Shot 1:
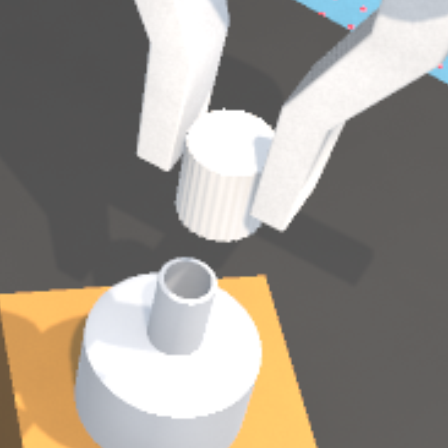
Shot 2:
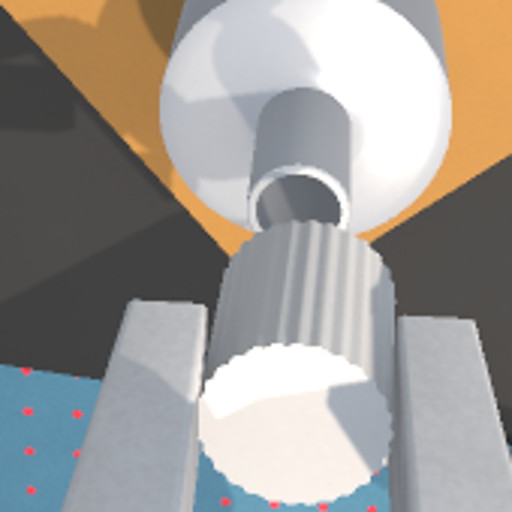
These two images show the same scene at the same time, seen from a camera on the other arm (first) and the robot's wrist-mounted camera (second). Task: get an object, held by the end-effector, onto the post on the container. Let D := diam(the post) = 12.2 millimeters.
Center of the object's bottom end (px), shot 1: [219, 207]
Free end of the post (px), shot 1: [188, 279]
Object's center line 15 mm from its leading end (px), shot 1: [230, 155]
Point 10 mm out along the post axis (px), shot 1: [195, 249]
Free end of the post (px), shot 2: [298, 211]
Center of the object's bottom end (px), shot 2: [308, 294]
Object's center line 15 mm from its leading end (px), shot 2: [297, 397]
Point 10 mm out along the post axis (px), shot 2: [294, 263]
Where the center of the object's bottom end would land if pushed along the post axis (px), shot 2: [314, 184]
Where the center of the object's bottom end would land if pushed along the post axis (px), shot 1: [203, 271]
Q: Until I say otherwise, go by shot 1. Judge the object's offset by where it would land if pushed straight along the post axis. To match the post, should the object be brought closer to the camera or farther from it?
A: Closer
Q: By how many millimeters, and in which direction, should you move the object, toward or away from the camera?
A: 3.1 mm toward the camera
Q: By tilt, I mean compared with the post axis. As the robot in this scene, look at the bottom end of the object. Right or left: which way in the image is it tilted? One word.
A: right
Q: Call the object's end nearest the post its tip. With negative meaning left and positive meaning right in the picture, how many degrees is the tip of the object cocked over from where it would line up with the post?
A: 2°
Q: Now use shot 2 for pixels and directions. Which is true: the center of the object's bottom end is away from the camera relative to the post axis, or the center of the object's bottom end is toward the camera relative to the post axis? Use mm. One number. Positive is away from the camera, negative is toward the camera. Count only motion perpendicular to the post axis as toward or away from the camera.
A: -3.8
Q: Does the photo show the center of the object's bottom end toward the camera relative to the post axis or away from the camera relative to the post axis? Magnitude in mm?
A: Toward, 3.8 mm
